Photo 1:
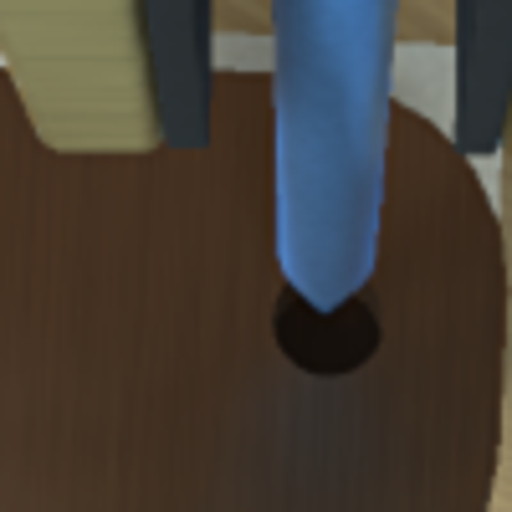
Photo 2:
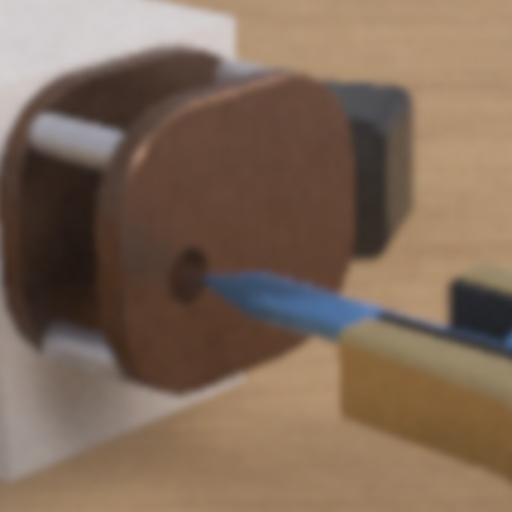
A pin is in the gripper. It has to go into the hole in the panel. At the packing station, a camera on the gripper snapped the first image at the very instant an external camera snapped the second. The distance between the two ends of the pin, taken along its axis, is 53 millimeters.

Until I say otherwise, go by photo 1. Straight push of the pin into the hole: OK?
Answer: Yes. It's lined up and straight, so push it straight in.
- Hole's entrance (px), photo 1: (328, 320)
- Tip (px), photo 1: (325, 306)
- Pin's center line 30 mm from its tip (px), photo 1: (332, 79)
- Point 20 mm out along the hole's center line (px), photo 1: (333, 189)
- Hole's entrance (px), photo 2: (188, 276)
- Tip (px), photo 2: (204, 279)
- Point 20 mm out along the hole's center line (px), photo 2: (305, 310)
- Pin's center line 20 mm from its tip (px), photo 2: (322, 315)
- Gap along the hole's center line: 2.5 mm
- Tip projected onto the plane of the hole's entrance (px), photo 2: (190, 275)
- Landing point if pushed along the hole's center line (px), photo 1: (325, 320)
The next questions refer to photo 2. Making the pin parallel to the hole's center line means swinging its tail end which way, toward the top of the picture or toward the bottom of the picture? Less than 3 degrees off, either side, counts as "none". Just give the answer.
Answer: none
